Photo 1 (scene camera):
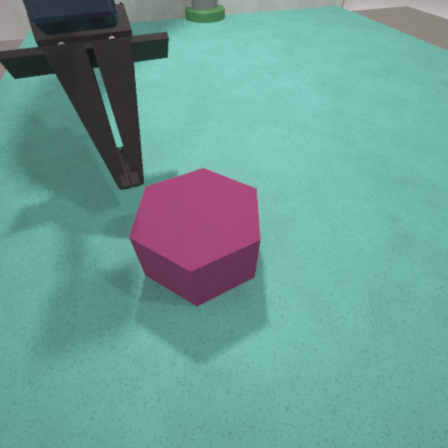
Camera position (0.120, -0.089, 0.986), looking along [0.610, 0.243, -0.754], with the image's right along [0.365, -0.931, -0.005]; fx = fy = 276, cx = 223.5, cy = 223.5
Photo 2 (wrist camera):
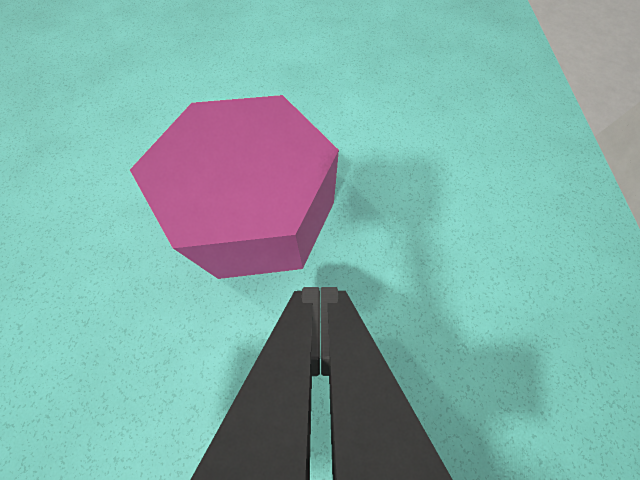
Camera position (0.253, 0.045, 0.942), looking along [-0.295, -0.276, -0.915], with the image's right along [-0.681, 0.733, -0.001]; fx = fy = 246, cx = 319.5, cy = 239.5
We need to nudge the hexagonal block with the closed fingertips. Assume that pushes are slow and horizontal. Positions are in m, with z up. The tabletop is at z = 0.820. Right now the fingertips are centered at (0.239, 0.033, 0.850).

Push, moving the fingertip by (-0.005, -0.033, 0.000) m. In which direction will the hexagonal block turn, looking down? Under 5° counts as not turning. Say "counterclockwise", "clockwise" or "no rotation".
no rotation

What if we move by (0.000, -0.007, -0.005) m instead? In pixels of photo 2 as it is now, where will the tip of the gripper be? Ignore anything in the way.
(306, 284)

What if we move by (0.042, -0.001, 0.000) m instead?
(231, 386)

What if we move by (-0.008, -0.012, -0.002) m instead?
(312, 261)

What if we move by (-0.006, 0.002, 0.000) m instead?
(335, 287)

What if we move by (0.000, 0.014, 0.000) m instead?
(347, 320)

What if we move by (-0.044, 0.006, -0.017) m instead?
(390, 242)
